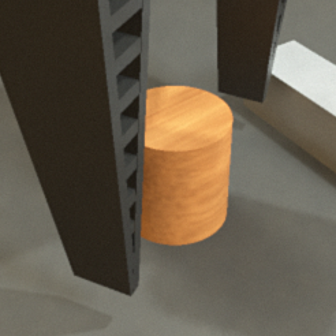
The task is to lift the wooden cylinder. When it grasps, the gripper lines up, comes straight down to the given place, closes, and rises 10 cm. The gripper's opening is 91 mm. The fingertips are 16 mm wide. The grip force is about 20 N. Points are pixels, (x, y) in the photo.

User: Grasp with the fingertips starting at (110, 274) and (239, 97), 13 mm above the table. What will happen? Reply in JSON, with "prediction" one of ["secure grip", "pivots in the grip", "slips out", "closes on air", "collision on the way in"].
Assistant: {"prediction": "secure grip"}
